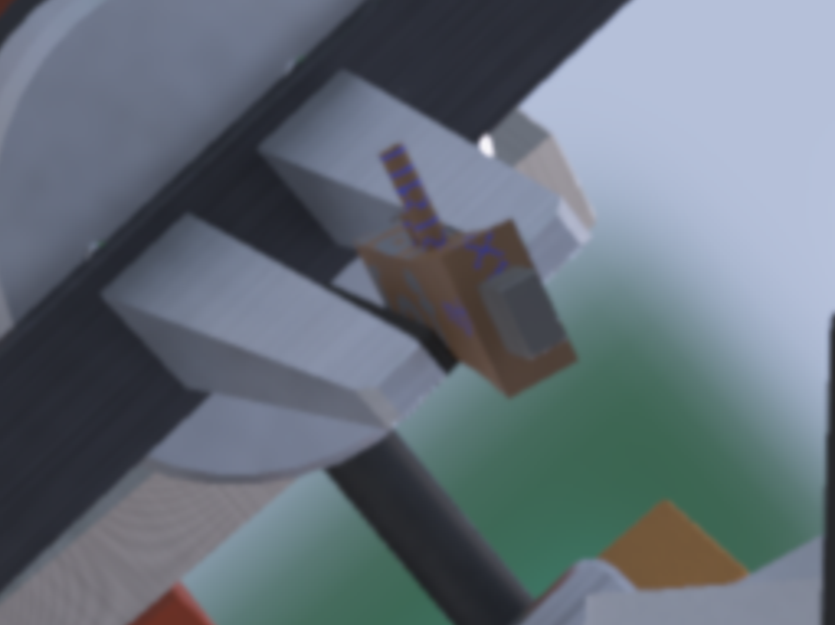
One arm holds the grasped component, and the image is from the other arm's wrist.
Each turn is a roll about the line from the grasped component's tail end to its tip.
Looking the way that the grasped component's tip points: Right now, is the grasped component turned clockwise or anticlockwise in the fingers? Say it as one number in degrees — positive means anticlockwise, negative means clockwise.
15
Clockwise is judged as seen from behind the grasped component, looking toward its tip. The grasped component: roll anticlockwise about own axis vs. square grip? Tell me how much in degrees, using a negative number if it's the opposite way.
15
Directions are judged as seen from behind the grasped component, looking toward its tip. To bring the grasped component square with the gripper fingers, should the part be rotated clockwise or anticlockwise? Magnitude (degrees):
15° clockwise
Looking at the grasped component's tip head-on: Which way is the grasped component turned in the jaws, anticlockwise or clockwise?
clockwise
